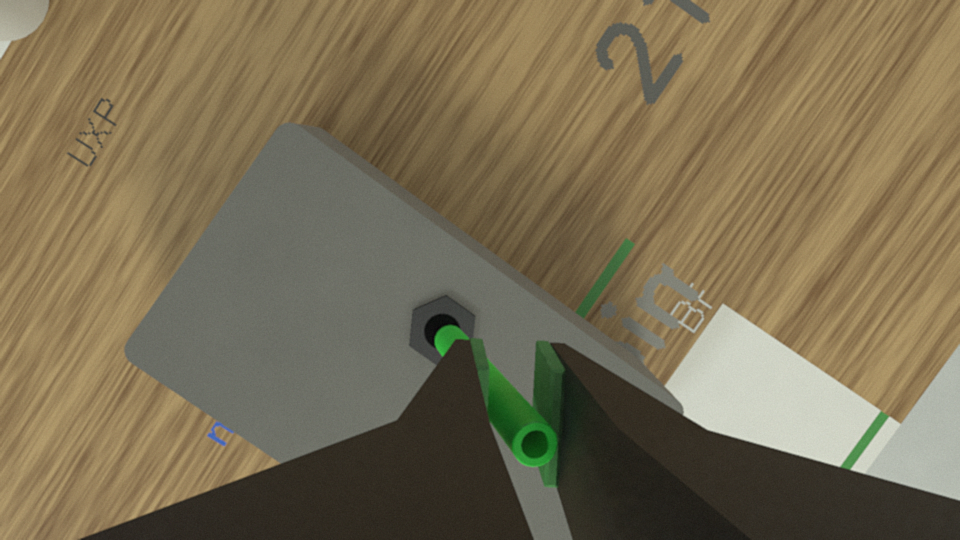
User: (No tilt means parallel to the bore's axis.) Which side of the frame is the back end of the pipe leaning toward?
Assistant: Right
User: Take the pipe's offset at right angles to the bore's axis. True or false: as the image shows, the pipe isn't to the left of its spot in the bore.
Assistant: True
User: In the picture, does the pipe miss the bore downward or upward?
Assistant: It misses upward in the picture.
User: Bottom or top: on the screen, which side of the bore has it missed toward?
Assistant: top
